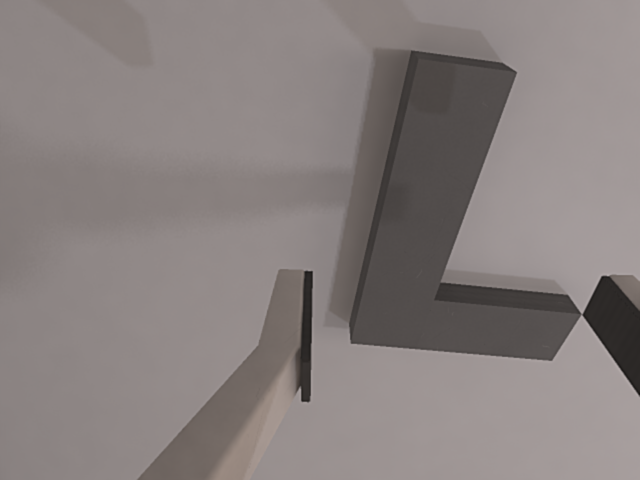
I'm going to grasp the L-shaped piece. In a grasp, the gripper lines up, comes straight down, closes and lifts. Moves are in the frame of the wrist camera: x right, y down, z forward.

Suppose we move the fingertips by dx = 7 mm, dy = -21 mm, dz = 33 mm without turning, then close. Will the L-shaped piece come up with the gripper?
No

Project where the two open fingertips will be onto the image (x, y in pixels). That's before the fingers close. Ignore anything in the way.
(336, 207) and (544, 211)

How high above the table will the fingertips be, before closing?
17 mm

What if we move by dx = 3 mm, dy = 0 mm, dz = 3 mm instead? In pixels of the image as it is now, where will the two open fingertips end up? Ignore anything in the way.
(324, 289) and (595, 293)

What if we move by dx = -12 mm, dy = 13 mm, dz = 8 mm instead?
(265, 341) and (523, 344)

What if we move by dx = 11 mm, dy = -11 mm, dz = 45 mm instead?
(348, 241) and (539, 245)
